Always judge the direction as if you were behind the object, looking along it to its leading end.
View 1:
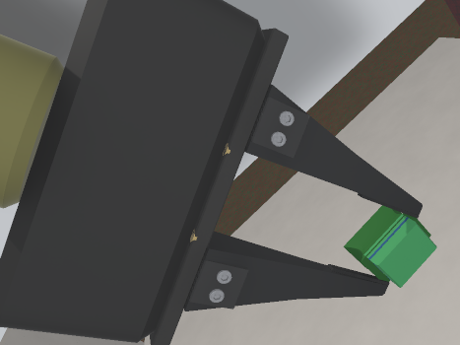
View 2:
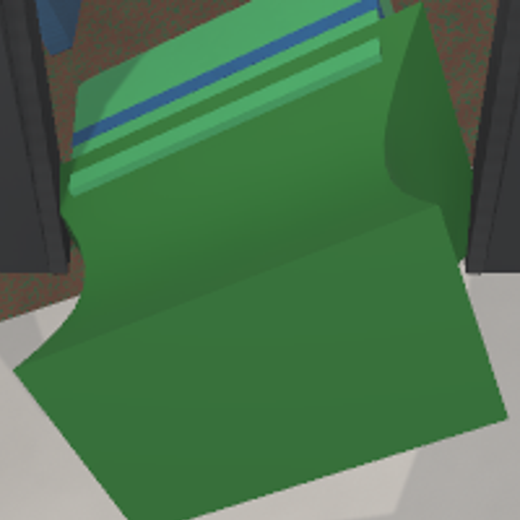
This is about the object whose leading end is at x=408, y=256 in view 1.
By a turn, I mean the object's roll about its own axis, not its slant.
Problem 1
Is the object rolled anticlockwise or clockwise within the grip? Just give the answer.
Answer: Anticlockwise
